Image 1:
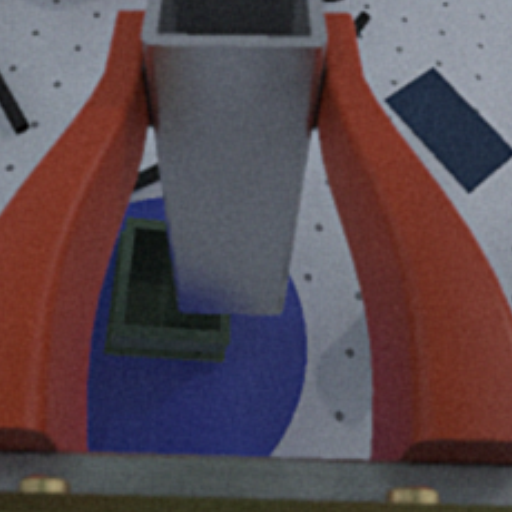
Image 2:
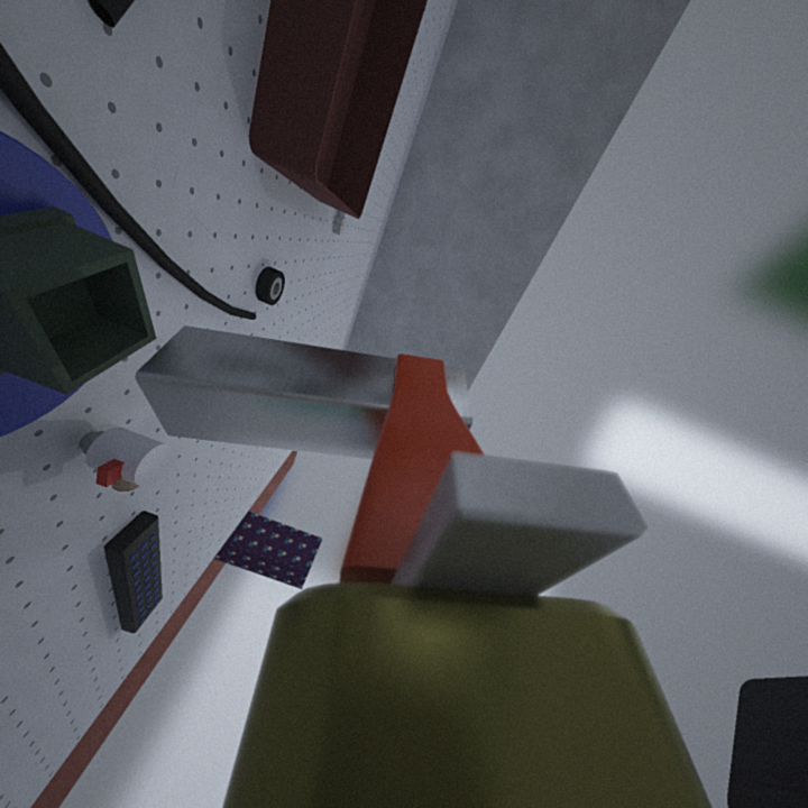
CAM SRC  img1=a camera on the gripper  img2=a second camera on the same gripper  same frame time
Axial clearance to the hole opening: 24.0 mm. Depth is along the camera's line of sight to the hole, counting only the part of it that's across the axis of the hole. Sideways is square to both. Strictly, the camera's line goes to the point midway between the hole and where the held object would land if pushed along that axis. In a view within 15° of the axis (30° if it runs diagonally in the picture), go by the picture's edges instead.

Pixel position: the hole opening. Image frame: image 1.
[176, 277]

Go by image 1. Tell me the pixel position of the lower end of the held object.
[230, 262]

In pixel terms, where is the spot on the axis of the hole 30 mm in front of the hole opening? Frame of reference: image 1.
[186, 251]

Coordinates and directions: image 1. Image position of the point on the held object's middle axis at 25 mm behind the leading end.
[231, 219]

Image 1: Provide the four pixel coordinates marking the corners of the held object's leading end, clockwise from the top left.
[183, 216], [279, 218], [283, 315], [176, 312]

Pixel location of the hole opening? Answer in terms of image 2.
[100, 321]

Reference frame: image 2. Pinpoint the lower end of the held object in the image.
[178, 380]

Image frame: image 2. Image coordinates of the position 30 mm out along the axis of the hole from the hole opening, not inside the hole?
[189, 357]

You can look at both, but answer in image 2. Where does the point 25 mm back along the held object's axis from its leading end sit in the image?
[249, 390]

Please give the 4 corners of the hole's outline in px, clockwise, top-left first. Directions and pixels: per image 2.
[25, 298], [127, 262], [148, 336], [72, 381]

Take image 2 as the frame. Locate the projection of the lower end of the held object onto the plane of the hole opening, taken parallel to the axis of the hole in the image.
[112, 354]

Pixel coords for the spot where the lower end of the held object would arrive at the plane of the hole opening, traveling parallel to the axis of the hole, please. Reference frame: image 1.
[218, 282]

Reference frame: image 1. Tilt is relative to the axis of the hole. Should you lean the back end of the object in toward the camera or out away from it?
toward

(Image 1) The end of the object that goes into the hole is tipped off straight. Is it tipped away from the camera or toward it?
toward

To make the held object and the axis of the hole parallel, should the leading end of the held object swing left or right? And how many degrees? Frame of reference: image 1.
13.3° left

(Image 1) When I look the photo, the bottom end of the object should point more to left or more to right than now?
left

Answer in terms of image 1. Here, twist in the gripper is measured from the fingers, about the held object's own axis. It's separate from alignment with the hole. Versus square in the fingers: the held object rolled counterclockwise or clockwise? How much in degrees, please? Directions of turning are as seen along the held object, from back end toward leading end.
0.0°
